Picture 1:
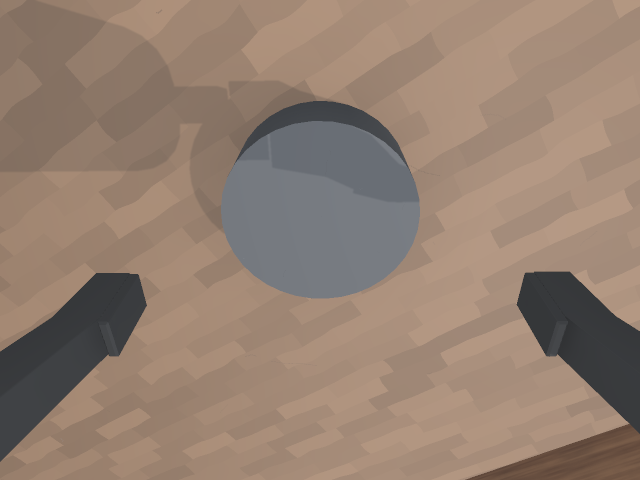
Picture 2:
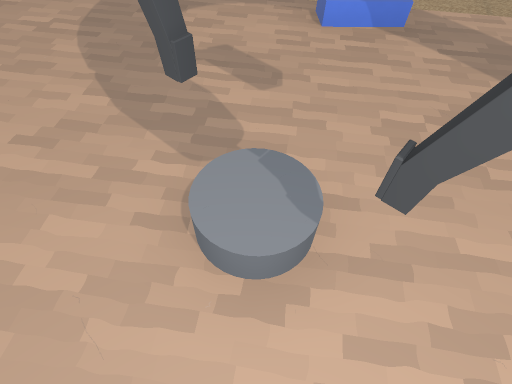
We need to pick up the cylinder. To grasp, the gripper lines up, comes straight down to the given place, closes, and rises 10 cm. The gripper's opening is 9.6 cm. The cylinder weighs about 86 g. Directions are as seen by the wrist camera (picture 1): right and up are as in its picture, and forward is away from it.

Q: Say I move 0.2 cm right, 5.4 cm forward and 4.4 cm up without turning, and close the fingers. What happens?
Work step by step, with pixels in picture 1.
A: Open fingertips: (205, 156) and (462, 153)
Their height above the table: 0.2 cm
Way in: clear.
The fingers overlap it by 2.4 cm from their tips.
Width at the pads: 6.4 cm
Once gripped, the pads press on it about 20° from head-on.
Weight: about 86 g
Center of mass: (320, 203), 1.5 cm horizontally from the middle of where it's gripped
The pads can hold that.
Answer: It's held firmly, and lifts cleanly.

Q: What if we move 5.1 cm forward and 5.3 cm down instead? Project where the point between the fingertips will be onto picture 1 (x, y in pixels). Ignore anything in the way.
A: (326, 417)

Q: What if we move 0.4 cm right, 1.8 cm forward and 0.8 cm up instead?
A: (341, 254)
